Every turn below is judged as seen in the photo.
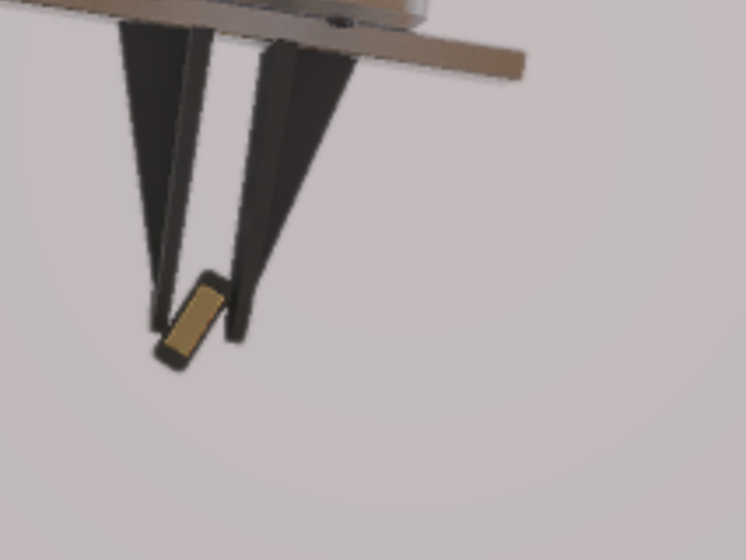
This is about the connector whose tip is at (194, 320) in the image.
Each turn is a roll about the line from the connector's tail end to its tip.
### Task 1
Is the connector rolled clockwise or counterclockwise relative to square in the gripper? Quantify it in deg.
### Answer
Clockwise, 24 deg

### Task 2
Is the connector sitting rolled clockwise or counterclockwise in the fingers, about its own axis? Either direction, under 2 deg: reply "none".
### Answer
Clockwise
